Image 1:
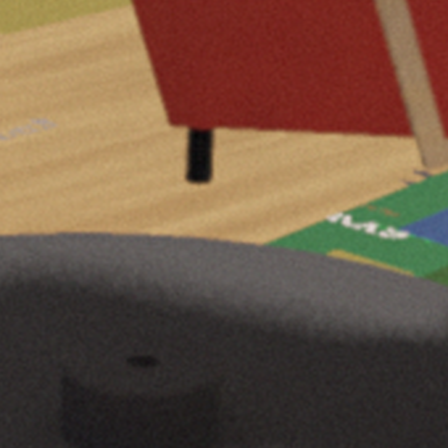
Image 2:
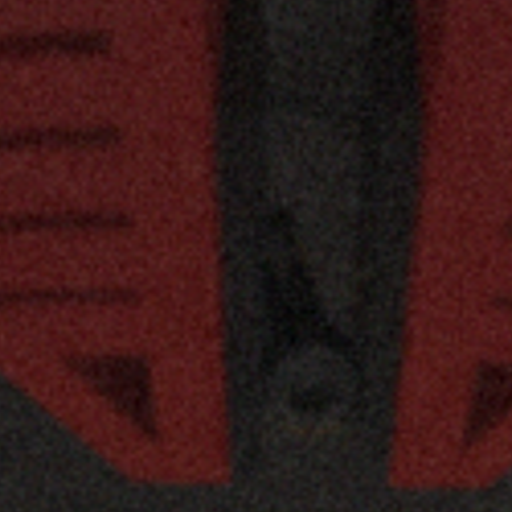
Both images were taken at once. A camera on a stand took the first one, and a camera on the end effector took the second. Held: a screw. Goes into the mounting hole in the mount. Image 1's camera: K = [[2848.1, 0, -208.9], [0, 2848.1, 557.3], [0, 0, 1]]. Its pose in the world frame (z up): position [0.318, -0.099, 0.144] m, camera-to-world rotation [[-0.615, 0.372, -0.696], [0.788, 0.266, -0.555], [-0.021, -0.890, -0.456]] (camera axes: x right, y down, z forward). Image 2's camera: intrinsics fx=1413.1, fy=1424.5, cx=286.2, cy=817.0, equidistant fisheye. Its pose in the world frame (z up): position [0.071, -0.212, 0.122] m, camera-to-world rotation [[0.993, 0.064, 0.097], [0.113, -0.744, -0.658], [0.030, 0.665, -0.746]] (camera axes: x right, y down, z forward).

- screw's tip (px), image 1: (198, 180)
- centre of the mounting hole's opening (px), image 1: (142, 361)
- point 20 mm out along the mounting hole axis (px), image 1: (149, 183)
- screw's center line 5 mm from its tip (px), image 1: (200, 134)
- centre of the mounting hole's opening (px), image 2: (271, 226)
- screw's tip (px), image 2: (277, 250)
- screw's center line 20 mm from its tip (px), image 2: (312, 387)
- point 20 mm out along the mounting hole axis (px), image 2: (278, 329)
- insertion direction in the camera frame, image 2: [-0.03, -0.66, 0.75]
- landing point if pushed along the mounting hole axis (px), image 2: (270, 154)
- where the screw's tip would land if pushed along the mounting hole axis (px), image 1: (189, 371)

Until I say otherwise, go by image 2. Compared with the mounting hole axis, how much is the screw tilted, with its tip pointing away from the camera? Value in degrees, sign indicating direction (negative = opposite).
1

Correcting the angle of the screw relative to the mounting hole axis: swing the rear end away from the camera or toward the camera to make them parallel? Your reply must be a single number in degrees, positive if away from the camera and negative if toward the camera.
1

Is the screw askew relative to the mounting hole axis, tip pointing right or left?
left

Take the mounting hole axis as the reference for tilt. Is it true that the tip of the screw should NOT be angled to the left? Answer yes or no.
yes

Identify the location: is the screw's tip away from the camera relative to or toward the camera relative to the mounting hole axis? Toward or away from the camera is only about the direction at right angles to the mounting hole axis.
toward
